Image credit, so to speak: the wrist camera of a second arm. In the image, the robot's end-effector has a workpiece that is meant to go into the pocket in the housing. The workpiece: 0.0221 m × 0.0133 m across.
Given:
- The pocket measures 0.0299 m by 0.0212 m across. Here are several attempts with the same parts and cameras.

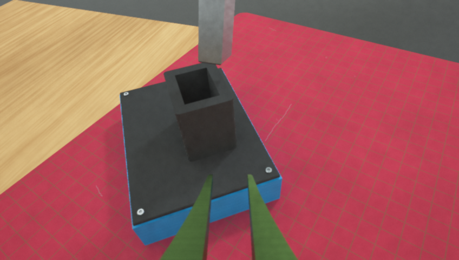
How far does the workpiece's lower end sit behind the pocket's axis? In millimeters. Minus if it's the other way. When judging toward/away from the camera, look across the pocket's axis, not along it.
+0.8

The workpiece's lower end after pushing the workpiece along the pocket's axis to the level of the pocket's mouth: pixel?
(218, 80)

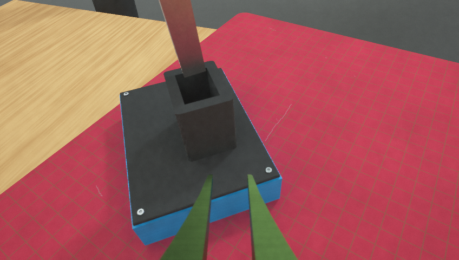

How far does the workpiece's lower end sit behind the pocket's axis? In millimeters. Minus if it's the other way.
+10.6

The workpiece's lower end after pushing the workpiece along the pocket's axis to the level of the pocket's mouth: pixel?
(193, 75)

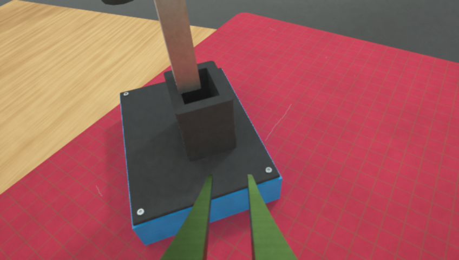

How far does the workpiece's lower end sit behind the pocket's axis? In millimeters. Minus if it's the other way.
+3.5

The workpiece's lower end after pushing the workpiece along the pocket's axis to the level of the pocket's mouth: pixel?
(187, 83)

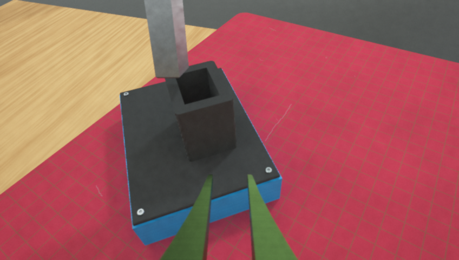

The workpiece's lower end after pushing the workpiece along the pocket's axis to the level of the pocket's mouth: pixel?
(177, 88)

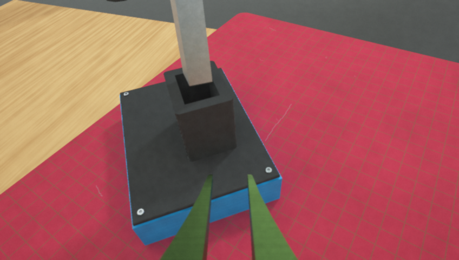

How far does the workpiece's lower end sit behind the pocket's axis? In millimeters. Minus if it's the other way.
+0.2

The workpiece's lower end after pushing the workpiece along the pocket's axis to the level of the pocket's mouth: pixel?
(198, 84)
